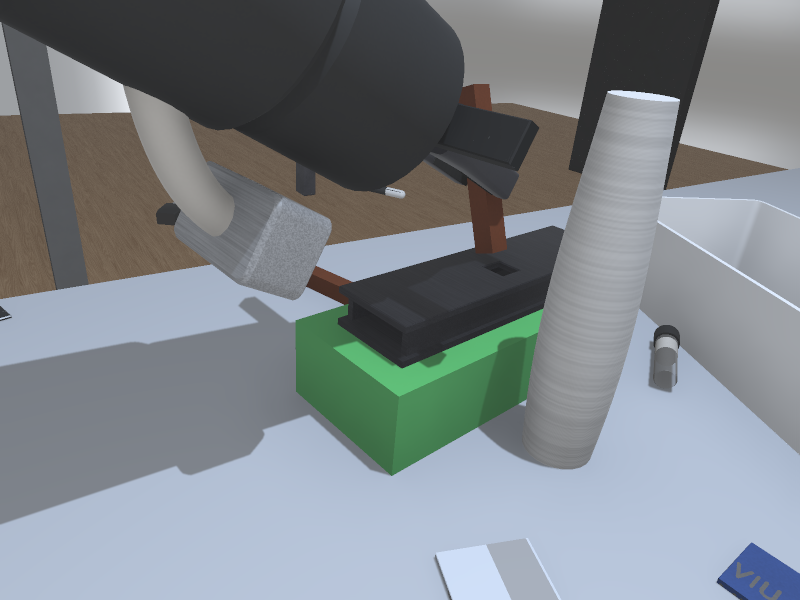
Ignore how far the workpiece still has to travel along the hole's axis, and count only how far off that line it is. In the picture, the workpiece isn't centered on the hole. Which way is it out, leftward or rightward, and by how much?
Leftward, 5.4 mm
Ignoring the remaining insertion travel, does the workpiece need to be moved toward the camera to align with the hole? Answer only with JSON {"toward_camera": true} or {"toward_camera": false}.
{"toward_camera": true}
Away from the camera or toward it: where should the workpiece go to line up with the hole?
Toward it
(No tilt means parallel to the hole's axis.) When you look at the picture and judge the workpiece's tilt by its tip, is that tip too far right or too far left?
The tip is too far right.
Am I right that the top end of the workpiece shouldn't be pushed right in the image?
No
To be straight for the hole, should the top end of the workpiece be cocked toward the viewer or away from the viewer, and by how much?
Toward the viewer, 13°
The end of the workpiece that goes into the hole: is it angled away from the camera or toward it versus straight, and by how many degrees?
Toward the camera, 13°
